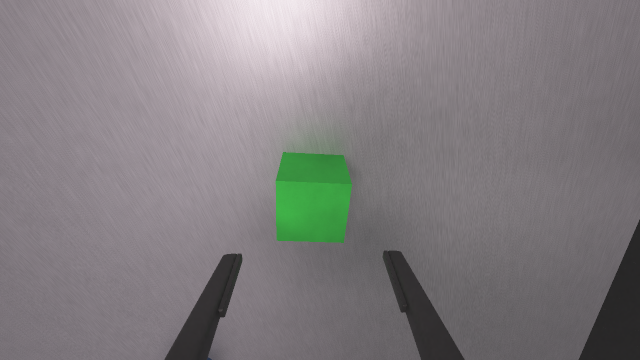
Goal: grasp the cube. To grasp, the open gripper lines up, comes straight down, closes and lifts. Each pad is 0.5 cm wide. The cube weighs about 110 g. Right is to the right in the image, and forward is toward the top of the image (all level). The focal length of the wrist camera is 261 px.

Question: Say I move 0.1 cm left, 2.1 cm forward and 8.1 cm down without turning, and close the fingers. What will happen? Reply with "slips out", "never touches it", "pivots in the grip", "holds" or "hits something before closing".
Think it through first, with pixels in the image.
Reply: Open fingertips: [262, 154] and [357, 153]
Their height above the table: 2.1 cm
Way in: clear.
Between the pads: nothing. They close 0.4 cm to the side of it.
Answer: never touches it
